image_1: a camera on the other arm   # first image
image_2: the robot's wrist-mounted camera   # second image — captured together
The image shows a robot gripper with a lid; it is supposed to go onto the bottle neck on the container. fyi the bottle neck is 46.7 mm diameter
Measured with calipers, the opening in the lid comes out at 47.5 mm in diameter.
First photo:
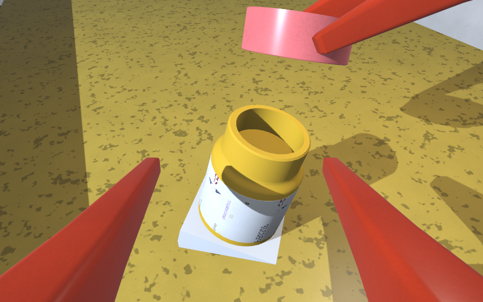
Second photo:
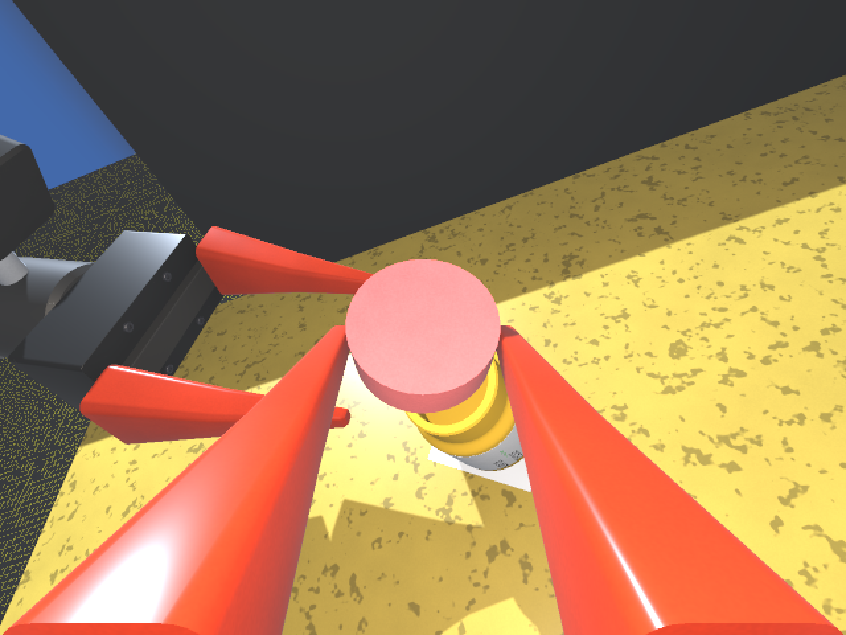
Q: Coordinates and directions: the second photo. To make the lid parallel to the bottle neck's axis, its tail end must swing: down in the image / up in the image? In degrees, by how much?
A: Down, 2°
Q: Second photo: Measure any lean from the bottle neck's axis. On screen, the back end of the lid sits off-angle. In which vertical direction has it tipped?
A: Up
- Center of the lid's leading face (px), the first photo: (293, 56)
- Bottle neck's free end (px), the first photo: (270, 129)
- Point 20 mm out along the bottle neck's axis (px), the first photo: (282, 99)
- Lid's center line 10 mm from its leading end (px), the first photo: (297, 34)
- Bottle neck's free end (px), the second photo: (446, 382)
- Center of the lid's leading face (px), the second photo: (423, 345)
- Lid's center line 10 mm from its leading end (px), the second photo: (423, 332)
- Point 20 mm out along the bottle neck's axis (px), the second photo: (429, 367)
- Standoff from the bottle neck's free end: 40.8 mm
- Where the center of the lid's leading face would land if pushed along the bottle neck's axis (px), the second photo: (460, 380)
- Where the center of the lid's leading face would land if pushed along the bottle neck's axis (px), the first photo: (269, 122)
